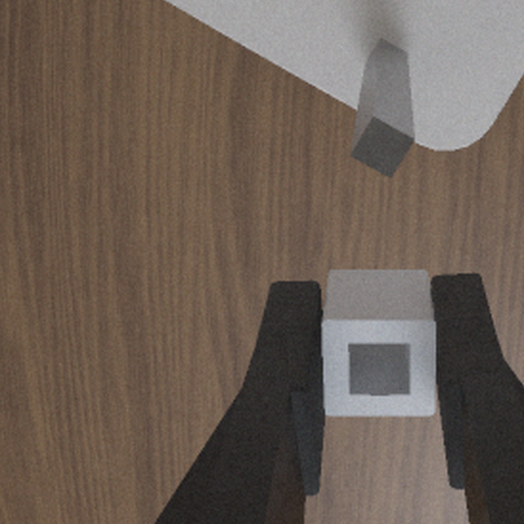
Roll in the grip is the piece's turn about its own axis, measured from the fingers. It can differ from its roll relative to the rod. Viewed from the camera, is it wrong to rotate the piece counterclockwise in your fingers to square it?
No

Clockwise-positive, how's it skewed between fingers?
+3°

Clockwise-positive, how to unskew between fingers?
-3°

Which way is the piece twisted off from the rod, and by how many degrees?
Counterclockwise, 29°

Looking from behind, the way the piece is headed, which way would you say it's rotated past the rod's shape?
Counterclockwise.

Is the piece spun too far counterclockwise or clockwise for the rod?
Counterclockwise

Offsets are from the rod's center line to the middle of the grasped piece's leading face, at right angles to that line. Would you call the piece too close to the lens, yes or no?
No

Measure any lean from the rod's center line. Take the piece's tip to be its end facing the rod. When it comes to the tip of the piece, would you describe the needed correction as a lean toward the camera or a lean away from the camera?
Toward

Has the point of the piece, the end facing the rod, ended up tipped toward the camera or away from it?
Away from it
